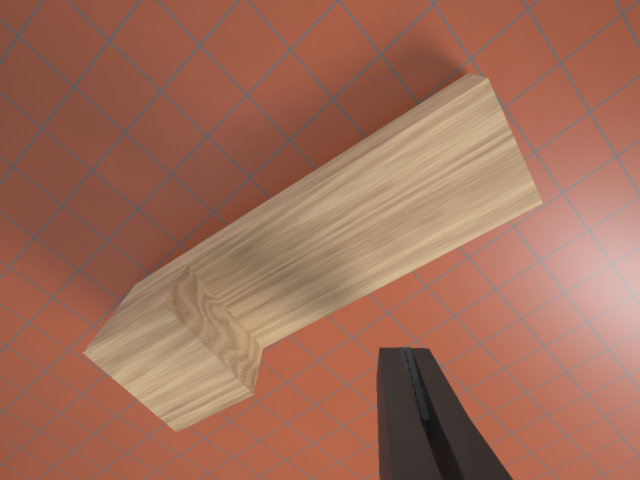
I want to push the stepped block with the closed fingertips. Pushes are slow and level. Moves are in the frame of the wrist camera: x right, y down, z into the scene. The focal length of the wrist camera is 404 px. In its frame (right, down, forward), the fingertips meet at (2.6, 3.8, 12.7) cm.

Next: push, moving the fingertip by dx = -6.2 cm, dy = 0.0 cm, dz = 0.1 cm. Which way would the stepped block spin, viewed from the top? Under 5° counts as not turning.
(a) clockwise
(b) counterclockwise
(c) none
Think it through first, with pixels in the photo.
The push goes from (401, 361) to (204, 359).
In the photo, it goes mostly left.
The center of mass is at (283, 272). Projected to the push's height, it's at (276, 304).
The push's line passes below the center of mass.
Pushing left, below the center of mass, turns it clockwise.
Answer: a

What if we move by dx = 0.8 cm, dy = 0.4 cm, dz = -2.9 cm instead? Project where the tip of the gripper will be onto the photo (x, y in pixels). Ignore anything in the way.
(457, 414)

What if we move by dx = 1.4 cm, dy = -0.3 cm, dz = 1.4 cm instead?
(433, 342)

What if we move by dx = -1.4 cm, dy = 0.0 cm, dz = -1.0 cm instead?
(359, 372)
